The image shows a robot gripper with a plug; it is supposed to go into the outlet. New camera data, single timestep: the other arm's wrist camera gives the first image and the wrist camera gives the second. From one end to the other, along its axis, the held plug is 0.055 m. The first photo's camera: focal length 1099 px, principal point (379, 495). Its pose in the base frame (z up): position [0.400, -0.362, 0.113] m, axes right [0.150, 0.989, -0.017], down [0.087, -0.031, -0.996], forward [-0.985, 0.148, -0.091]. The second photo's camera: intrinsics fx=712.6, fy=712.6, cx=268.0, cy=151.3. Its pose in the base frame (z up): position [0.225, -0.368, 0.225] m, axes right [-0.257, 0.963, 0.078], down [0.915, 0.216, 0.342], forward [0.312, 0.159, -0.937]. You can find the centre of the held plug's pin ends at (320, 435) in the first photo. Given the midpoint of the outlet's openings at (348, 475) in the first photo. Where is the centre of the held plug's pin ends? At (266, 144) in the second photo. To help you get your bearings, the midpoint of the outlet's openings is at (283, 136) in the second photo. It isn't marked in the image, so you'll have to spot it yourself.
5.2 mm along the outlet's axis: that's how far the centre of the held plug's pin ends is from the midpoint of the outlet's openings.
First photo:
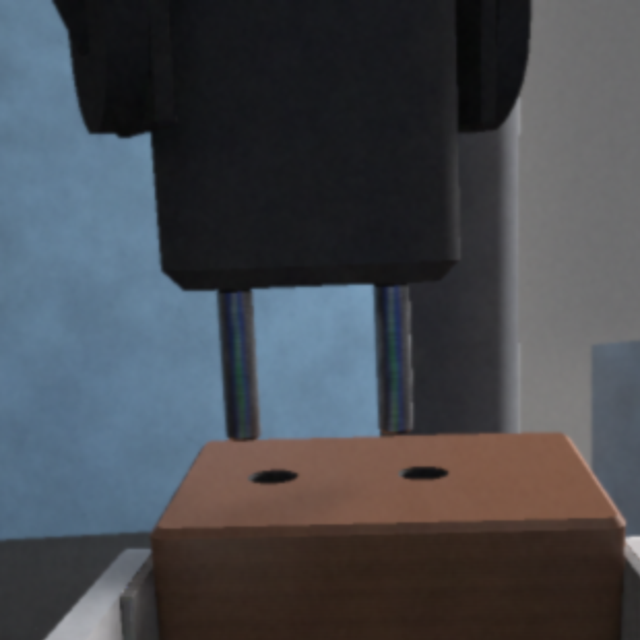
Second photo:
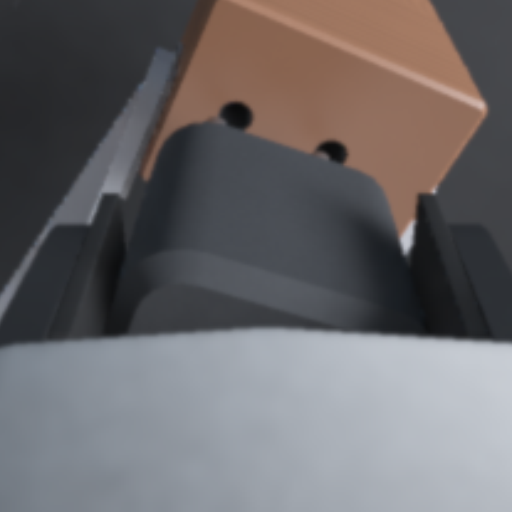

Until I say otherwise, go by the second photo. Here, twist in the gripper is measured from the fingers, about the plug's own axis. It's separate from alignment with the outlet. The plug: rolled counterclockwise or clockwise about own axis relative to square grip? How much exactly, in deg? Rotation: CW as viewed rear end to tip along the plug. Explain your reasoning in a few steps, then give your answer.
Across its tip, its midline runs from (203, 123) to (327, 164)
Square in the fingers, that would run from (200, 144) to (332, 144)
So it's rolled about 21° clockwise
=> clockwise, 21°
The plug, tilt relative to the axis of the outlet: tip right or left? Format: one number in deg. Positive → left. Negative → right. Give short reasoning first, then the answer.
Tip at (266, 144)
30 mm back along its center line: (267, 239)
If it were straight, that would be at (262, 253)
The difference has a component of 4.9 px right
At about 7.27 px/mm, that's 4.9 / 7.27 = 0.7 mm
Its rear end leans asin(0.7 / 30) = 1° that way, so its tip points left
=> 1
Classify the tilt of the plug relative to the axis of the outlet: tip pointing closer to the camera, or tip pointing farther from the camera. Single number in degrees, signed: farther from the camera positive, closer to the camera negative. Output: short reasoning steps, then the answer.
Tip at (266, 144)
30 mm back along its center line: (267, 239)
If it were straight, that would be at (262, 253)
The difference has a component of 13.8 px closer to the camera
At about 5.75 px/mm, that's 13.8 / 5.75 = 2.4 mm
Its rear end leans asin(2.4 / 30) = 5° that way, so its tip points farther from the camera
=> 5
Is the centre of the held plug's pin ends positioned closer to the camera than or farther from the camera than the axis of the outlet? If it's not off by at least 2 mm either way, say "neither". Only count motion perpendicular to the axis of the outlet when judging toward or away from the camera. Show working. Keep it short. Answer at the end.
The second photo: tip at (266, 144), outlet at (283, 136)
The first photo: tip at (320, 435), outlet at (348, 475)
Let g be the gap along the axis, d the offset away from the second photo's camera, and s the offset to the right in the second photo
s ≈ -3.1 mm
In the second photo it looks 1.4 mm out along the axis: 0.49 g + 0.87 d + 0.02 s = 1.4
In the first photo it looks 5.0 mm out along the axis: 0.96 g - 0.26 d + 0.1 s = 5.0
Solving: g = 5.2 mm, d = -1.2 mm
=> neither
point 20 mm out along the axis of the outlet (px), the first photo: (342, 316)
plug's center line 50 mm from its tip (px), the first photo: (298, 7)
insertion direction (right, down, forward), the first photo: [0.02, 0.95, 0.30]
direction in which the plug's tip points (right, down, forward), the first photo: [0.04, 0.98, 0.22]
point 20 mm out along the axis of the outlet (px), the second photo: (284, 198)
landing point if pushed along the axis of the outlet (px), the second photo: (267, 129)
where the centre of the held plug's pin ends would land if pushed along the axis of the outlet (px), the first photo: (321, 475)
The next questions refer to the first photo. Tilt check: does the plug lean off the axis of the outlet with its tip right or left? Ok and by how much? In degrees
0°
